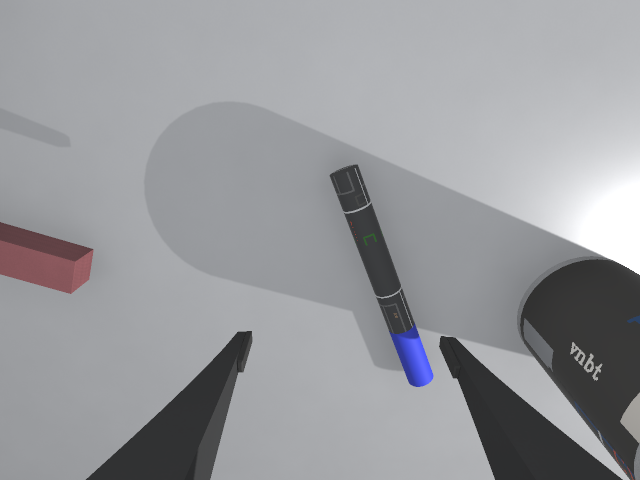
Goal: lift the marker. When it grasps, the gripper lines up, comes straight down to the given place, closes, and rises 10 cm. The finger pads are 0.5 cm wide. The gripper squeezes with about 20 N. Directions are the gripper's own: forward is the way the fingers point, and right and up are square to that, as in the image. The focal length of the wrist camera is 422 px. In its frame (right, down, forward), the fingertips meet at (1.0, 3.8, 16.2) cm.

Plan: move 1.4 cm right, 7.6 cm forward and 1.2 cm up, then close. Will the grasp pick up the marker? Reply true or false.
false
